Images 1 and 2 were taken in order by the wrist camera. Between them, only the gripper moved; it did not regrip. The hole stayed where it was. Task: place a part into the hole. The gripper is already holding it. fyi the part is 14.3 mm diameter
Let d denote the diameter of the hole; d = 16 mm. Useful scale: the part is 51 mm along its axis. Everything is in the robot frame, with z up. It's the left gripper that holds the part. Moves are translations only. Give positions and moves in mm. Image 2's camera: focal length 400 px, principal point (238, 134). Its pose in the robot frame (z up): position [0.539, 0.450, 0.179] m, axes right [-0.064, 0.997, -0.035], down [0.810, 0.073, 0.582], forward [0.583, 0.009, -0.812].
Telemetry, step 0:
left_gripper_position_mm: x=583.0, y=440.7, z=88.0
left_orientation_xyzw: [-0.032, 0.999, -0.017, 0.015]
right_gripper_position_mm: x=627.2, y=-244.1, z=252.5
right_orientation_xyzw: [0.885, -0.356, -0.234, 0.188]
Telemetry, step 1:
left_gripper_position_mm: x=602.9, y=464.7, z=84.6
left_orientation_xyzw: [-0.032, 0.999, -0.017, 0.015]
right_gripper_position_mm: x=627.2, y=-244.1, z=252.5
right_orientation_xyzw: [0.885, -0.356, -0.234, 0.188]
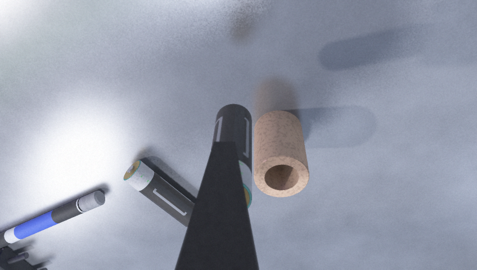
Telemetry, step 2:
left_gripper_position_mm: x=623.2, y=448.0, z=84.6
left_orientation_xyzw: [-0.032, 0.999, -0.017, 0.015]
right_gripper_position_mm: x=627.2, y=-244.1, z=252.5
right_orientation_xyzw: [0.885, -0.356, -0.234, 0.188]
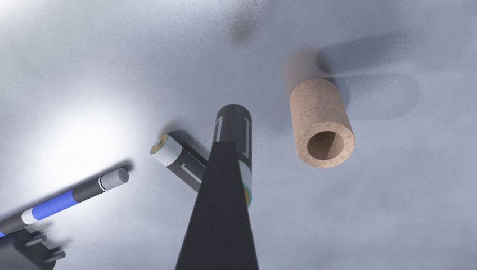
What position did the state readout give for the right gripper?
x=627.2, y=-244.1, z=252.5

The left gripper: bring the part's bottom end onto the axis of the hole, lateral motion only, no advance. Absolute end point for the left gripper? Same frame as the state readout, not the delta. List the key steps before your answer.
Now at x=623.2, y=448.0, z=84.6
Move by x=15.2, y=40.7, z=0.0
x: 623.2 + 15.2 = 638.4
y: 448.0 + 40.7 = 488.7
z: 84.6 + 0.0 = 84.6
So: x=638.4, y=488.7, z=84.6
